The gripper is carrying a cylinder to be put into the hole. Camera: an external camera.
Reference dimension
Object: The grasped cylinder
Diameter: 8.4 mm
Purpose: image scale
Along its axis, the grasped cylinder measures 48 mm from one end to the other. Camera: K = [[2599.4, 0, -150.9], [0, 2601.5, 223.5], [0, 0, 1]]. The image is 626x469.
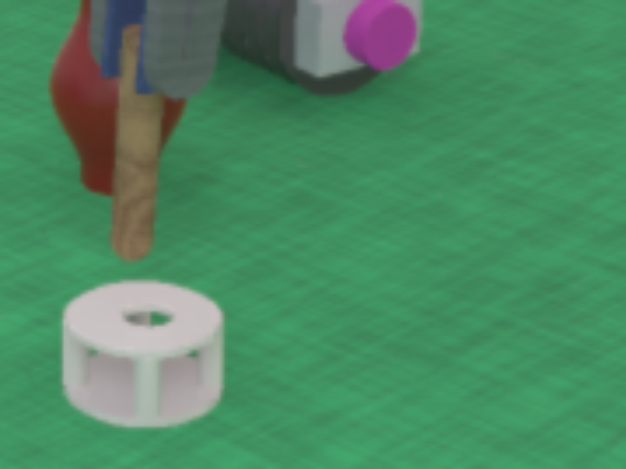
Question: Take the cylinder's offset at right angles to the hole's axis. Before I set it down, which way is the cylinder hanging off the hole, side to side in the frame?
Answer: Left

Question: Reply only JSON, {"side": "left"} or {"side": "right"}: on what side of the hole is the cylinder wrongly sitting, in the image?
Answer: {"side": "left"}

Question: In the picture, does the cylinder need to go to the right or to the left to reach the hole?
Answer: It needs to go to the right.

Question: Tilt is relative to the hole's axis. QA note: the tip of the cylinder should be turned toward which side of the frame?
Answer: Right

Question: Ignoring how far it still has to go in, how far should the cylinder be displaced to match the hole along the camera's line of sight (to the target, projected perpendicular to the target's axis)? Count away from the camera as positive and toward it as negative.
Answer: -19 mm

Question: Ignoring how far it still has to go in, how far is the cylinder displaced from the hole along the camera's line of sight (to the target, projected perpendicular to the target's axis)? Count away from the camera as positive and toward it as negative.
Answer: +19 mm
